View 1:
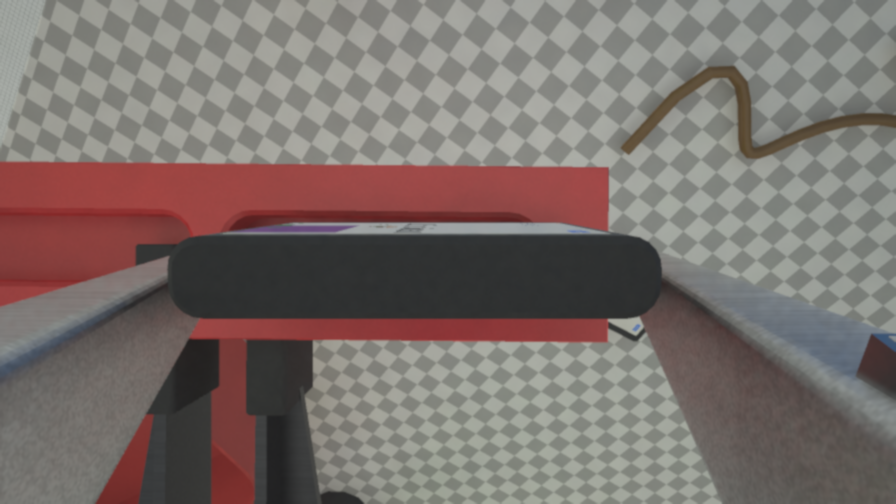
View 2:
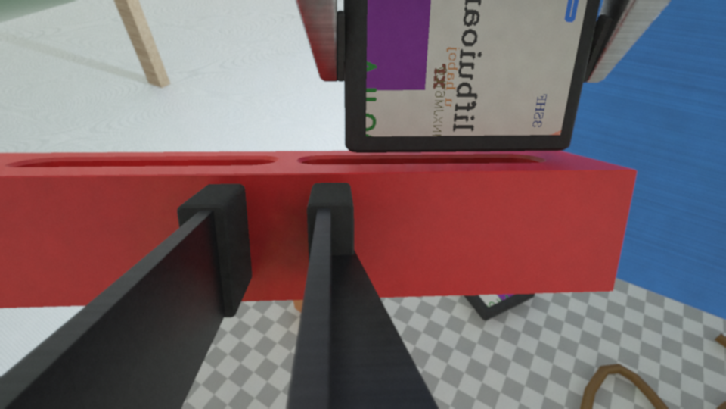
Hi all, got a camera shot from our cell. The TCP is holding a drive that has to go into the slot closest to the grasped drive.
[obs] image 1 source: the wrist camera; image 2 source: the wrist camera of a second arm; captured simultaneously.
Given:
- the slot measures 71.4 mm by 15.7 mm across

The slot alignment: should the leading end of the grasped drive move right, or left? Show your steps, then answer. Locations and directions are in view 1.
Leading end at (427, 248), slot at (380, 250)
Gap along the axis ≈ 3.0 mm
Pushed straight in, it lands at (428, 248)
Its miss has a component of 47.7 px right
Scale that way ≈ 4.43 px/mm
Offset = 47.7 / 4.43 = 10.8 mm
Answer: left
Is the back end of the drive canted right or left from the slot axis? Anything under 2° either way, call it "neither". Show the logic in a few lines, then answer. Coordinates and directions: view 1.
Leading end at (427, 248)
30 mm back along its center line: (420, 263)
If it were straight, that would be at (421, 244)
The difference has a component of 0.4 px left
At about 6.06 px/mm, that's 0.4 / 6.06 = 0.1 mm
Its back end leans asin(0.1 / 30) = 0° that way
Answer: neither
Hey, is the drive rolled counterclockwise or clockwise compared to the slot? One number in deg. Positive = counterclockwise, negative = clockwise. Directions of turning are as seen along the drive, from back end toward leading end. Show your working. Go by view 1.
Across its leading end, its midline runs from (281, 248) to (574, 248)
Matched to the slot, that would run from (281, 246) to (574, 249)
So it's rolled about 1° counterclockwise
Answer: 1
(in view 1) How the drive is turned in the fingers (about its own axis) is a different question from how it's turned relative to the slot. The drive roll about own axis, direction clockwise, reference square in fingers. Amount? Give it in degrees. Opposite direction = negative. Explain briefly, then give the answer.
Across its leading end, its midline runs from (281, 248) to (574, 248)
Square in the fingers, that would run from (281, 248) to (574, 248)
So it's rolled about 0°
Answer: 0
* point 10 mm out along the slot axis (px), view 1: (374, 249)
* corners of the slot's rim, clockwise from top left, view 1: (223, 214), (538, 217), (537, 286), (222, 283)
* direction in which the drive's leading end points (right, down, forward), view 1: [0.00, -0.09, 1.00]
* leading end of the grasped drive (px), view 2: (456, 148)
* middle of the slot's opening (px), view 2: (421, 158)
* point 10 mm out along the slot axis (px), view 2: (422, 124)
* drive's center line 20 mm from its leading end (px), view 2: (463, 77)
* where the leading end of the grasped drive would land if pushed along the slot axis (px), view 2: (456, 158)
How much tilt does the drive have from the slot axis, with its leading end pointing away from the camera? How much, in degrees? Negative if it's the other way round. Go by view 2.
6
